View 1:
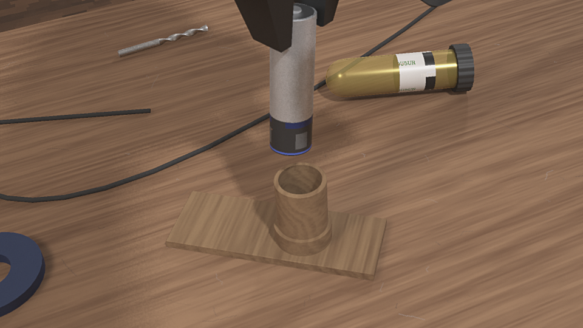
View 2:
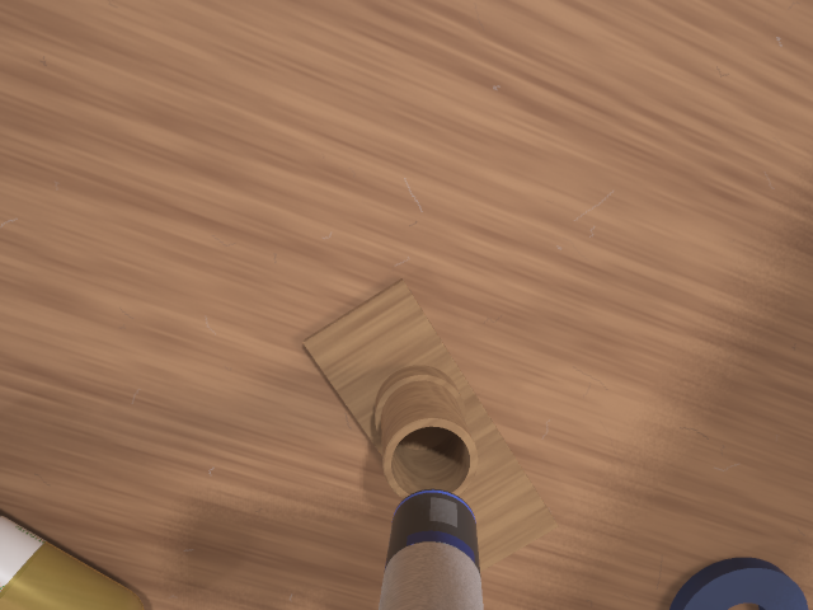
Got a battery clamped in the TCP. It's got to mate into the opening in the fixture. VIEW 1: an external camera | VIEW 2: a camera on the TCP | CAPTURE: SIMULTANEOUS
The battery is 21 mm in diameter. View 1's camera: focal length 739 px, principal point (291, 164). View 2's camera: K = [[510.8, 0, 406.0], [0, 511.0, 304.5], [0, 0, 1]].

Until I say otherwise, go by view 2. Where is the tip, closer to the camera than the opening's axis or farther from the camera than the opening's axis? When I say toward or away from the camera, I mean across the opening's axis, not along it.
Farther
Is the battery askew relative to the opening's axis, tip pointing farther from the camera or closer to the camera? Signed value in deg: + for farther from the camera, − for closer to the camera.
-1
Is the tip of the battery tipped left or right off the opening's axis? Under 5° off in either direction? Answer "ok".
Right
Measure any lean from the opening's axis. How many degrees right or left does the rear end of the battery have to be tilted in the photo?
8° right.
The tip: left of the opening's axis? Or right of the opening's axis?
Left
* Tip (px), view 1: (290, 145)
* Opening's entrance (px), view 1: (300, 179)
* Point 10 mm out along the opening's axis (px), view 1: (299, 164)
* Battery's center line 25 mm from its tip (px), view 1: (291, 100)
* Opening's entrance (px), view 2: (430, 463)
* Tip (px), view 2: (434, 524)
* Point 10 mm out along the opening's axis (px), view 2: (435, 482)
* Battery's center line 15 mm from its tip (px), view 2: (432, 569)
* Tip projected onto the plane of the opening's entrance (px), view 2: (426, 485)
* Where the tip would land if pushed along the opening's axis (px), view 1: (292, 172)
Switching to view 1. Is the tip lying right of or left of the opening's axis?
Left
